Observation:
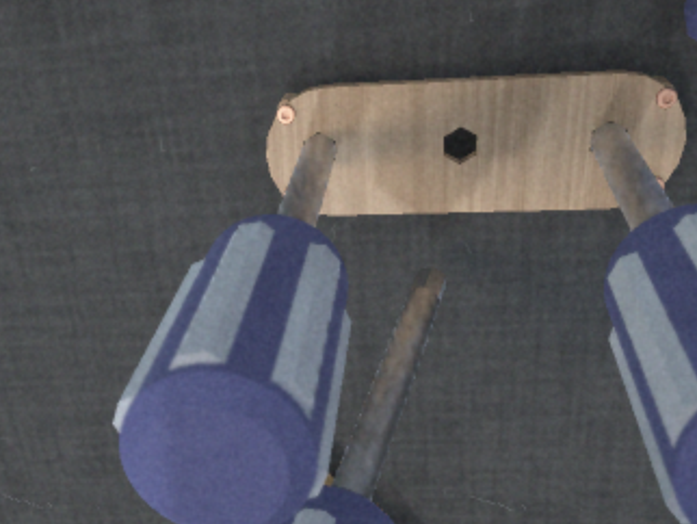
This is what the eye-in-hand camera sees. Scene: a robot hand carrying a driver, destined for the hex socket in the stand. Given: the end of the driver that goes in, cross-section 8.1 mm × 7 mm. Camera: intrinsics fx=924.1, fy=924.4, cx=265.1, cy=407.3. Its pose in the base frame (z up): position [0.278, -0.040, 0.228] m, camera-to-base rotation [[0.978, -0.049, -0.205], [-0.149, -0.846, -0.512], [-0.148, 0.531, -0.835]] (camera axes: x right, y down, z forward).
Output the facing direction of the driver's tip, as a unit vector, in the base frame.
[0.21, 0.14, -0.97]
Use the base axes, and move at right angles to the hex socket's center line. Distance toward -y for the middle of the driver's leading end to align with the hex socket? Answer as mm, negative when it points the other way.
-31
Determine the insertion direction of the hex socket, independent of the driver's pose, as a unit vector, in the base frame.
[0.00, 0.00, -1.00]
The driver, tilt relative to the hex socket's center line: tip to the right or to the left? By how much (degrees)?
12 degrees right
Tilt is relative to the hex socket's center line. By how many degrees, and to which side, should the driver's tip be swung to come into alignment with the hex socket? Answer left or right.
12 degrees, left
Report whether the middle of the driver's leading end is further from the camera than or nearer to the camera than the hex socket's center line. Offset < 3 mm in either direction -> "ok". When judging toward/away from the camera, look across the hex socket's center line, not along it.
Further
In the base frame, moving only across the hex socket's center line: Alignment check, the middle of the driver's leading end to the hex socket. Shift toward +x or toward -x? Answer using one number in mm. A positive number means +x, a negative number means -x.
+8
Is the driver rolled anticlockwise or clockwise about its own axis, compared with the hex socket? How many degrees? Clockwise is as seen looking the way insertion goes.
5 degrees clockwise
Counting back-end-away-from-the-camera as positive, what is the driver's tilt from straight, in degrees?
8 degrees
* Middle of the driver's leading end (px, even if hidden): (431, 278)
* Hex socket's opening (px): (460, 145)
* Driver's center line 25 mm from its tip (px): (409, 338)
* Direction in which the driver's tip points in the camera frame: [0.33, -0.64, 0.69]
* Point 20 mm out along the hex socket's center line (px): (462, 173)
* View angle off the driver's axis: 35 degrees
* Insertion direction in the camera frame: [0.15, -0.53, 0.83]
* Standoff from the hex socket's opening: 4 mm
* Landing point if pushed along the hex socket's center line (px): (431, 271)
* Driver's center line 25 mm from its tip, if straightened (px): (431, 324)
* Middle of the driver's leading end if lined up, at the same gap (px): (460, 151)
